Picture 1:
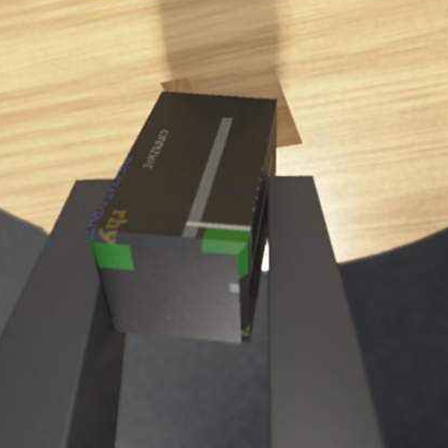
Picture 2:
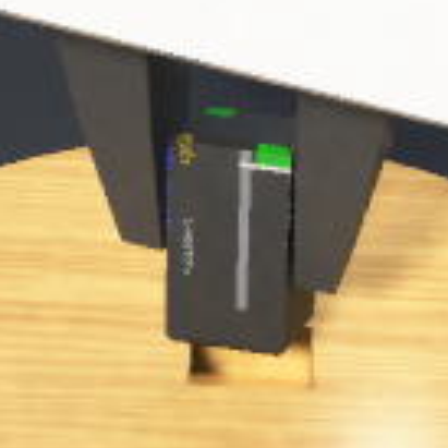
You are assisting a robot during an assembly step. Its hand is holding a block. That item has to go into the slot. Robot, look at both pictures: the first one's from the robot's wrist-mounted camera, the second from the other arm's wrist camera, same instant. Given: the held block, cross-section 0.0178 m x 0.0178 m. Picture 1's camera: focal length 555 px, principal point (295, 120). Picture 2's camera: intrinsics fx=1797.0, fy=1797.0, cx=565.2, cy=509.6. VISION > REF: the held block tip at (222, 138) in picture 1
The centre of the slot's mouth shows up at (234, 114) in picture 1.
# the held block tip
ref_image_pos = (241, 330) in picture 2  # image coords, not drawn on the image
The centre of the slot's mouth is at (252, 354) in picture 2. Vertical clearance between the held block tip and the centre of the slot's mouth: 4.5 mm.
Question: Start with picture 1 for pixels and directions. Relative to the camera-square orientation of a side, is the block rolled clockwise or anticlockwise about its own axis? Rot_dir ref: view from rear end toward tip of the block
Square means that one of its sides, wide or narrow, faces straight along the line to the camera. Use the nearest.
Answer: anticlockwise
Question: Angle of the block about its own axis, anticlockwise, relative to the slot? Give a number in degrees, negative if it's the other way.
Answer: -17
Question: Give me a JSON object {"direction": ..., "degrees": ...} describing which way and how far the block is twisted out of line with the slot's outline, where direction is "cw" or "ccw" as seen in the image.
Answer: {"direction": "cw", "degrees": 17}
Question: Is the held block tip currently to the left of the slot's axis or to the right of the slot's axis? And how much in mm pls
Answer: 1.2 mm left
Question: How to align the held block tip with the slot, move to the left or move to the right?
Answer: right
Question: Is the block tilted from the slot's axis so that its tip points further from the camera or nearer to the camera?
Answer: further
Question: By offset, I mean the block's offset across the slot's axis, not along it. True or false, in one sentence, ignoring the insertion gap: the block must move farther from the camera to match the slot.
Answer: False, it must not move farther from the camera.
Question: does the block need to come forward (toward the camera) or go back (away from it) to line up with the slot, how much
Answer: forward, 1.5 mm
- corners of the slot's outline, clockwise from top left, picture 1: (159, 82), (271, 60), (302, 143), (203, 160)
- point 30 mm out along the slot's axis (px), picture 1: (206, 273)
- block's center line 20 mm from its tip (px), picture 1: (194, 226)
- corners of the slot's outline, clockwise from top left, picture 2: (191, 321), (311, 326), (315, 389), (188, 384)
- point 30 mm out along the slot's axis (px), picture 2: (258, 174)
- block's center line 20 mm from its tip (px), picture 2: (245, 202)
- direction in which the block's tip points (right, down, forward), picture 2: [-0.11, 0.90, 0.43]
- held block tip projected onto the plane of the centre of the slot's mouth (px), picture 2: (240, 356)
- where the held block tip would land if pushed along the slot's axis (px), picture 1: (226, 119)
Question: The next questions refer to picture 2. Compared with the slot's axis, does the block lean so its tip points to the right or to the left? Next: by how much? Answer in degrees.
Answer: 0 degrees
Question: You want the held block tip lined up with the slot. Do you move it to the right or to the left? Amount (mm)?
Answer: 1.7 mm right
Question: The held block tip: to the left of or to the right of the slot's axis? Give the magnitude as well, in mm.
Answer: 1.7 mm left
